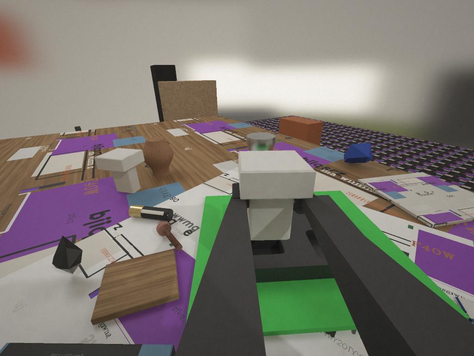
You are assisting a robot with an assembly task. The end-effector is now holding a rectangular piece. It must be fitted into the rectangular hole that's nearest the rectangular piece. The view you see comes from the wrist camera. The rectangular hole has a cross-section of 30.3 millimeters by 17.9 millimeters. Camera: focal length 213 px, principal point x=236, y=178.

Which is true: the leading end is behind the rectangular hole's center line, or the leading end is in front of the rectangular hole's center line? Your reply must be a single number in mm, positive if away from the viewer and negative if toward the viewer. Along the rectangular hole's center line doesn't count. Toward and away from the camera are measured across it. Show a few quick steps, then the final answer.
Leading end at x=267, y=233, rectangular hole at x=264, y=245
Gap along the axis ≈ 24.5 mm
Pushed straight in, it lands at x=266, y=257
Its miss has a component of 11.6 px toward the viewer
Scale that way ≈ 0.9 px/mm
Offset = 11.6 / 0.9 = 12.9 mm
Answer: -12.9

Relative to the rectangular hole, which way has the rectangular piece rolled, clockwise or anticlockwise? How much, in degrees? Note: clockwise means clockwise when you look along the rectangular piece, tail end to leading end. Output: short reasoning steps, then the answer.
Across its leading end, its midline runs from x=249, y=233 to x=286, y=232
Matched to the rectangular hole, that would run from x=249, y=234 to x=286, y=232
So it's rolled about 2° clockwise
Answer: 2° clockwise

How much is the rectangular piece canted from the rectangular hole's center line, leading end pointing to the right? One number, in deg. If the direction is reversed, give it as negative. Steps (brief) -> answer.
Leading end at x=267, y=233
50 mm back along its center line: x=271, y=170
If it were straight, that would be at x=271, y=171
The difference has a component of 0.1 px to the right
At about 1.56 px/mm, that's 0.1 / 1.56 = 0.1 mm
Its tail end leans asin(0.1 / 50) = 0° that way
Answer: 0

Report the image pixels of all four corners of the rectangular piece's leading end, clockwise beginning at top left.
x=248, y=227, x=283, y=226, x=288, y=239, x=249, y=240

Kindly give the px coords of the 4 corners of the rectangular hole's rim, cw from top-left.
x=246, y=239, x=279, y=237, x=285, y=252, x=248, y=254

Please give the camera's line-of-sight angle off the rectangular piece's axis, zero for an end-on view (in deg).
53

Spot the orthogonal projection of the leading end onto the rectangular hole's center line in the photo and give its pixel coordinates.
x=266, y=222
